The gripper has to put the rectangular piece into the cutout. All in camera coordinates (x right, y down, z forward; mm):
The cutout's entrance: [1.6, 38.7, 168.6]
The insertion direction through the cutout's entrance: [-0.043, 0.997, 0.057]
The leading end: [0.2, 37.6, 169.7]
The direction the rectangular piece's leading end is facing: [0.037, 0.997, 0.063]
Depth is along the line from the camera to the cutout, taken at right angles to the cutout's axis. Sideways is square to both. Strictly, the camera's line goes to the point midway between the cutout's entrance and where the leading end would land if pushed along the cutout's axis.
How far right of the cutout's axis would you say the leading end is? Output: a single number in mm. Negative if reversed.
-1.5
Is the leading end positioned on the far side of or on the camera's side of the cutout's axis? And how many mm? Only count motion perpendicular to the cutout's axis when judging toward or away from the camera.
far side, 1.1 mm
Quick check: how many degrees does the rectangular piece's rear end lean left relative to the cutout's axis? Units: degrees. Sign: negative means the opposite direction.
5
